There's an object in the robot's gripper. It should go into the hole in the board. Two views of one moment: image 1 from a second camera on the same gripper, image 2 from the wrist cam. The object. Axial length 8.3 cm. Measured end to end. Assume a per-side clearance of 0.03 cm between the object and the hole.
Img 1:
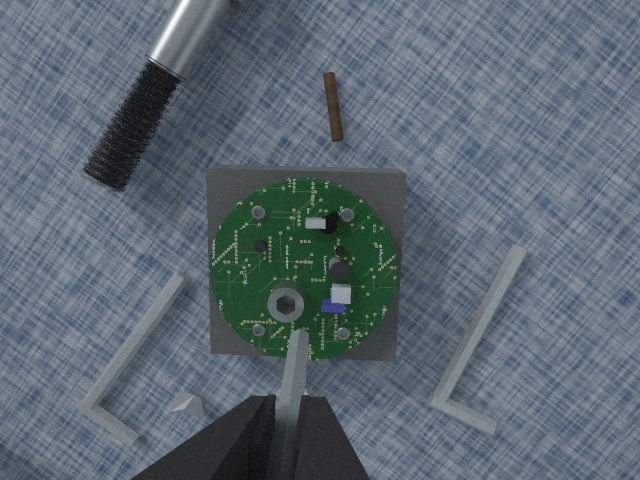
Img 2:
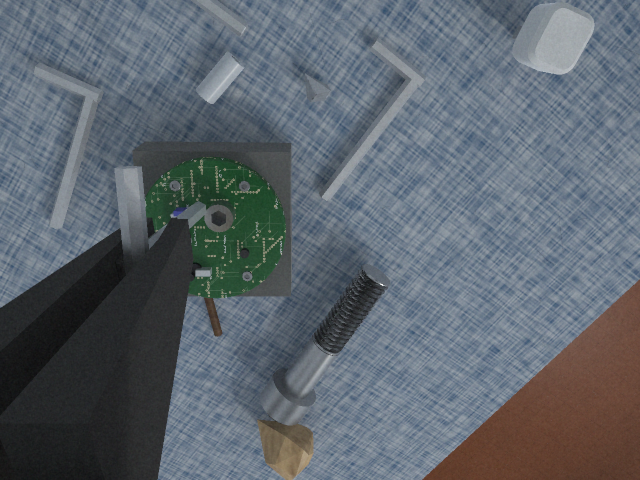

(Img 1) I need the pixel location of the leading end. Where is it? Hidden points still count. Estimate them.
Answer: (299, 337)
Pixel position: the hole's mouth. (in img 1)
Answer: (285, 305)
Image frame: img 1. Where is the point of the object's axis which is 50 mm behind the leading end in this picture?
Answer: (288, 423)
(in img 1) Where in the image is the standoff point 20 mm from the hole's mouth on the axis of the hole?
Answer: (278, 325)
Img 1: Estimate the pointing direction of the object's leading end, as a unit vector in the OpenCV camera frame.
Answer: [0.02, -0.25, 0.97]
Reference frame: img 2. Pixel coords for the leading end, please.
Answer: (199, 208)
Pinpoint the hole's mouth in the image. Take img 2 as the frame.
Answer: (218, 218)
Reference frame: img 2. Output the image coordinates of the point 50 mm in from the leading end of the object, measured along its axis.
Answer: (166, 236)
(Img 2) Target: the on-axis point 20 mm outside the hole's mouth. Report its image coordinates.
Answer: (211, 230)
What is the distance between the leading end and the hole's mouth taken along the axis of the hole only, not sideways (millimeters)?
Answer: 11.8 mm
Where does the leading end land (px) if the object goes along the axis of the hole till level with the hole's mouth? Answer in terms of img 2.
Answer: (204, 203)
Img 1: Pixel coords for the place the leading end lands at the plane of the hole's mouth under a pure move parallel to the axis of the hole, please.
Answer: (302, 325)
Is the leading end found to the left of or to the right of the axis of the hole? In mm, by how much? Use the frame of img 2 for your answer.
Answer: Left, 6.3 mm
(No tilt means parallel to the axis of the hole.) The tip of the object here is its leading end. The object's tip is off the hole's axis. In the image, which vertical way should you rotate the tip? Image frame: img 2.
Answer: Up
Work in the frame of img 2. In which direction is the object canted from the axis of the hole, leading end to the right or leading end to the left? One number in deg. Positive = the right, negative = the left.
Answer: 2
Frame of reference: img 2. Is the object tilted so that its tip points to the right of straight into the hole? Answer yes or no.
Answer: yes
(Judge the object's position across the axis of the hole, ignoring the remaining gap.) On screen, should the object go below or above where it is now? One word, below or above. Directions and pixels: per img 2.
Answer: below
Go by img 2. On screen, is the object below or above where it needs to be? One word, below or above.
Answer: above
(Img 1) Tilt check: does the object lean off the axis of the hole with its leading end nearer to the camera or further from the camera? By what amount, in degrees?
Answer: Nearer, 2°
